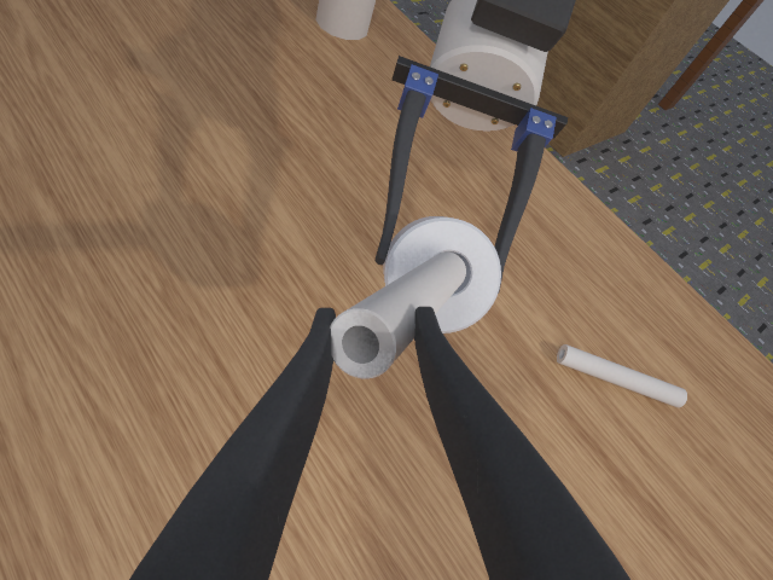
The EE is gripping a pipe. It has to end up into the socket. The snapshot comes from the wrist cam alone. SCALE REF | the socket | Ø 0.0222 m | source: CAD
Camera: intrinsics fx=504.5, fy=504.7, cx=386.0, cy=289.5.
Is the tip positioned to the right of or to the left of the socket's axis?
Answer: left
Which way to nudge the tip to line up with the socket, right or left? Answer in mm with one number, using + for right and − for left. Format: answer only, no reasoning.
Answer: 4.5
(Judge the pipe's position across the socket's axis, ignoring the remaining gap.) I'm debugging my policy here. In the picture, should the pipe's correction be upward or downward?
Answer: Downward
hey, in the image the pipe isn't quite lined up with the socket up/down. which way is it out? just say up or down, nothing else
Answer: up
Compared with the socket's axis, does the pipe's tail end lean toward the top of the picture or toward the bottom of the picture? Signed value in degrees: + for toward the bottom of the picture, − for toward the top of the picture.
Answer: 1
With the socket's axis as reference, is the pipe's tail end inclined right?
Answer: no
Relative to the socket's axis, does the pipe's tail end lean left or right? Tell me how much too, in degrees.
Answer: 18 degrees left
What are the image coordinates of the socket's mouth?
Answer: (449, 273)
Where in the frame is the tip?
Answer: (446, 271)
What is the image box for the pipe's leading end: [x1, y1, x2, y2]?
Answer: [427, 251, 466, 290]
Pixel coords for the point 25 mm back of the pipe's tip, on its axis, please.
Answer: (435, 280)
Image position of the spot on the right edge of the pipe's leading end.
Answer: (466, 272)
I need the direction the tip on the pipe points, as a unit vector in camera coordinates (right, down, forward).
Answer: [0.29, -0.19, 0.94]
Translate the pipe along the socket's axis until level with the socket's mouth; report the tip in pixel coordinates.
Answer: (440, 264)
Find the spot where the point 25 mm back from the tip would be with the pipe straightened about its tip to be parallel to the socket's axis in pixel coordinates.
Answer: (455, 279)
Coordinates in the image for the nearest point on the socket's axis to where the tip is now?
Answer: (456, 280)
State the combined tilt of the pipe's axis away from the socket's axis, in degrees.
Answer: 18
